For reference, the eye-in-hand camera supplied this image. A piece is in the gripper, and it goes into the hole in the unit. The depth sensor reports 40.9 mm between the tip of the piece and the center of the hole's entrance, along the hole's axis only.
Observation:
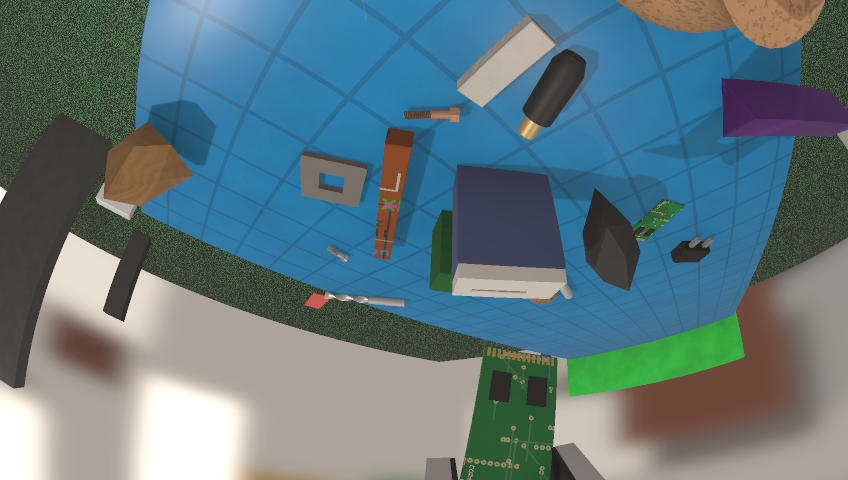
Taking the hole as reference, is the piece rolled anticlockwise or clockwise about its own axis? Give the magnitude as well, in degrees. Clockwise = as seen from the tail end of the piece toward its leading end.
Anticlockwise, 2 deg

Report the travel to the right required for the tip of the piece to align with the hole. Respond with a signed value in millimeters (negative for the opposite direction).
-8.6

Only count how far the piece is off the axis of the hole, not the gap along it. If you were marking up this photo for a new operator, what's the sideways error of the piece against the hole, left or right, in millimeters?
Right, 8.6 mm

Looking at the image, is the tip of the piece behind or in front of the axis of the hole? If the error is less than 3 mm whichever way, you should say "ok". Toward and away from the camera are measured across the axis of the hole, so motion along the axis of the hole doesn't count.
In front

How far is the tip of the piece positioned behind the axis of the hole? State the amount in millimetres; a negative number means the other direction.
-37.9

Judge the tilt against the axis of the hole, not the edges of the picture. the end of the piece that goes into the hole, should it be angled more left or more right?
left

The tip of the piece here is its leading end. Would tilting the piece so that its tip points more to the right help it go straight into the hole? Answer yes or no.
no

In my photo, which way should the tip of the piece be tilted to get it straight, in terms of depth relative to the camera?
Toward the camera

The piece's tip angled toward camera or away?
away

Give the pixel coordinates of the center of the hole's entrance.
[500, 291]

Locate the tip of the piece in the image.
[521, 352]

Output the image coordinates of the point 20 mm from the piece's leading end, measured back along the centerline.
[517, 400]

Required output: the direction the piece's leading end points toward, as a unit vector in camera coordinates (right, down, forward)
[0.23, -0.68, 0.70]

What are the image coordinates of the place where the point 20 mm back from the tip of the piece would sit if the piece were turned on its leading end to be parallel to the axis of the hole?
[522, 403]

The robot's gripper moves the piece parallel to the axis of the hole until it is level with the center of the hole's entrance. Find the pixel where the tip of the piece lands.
[515, 259]
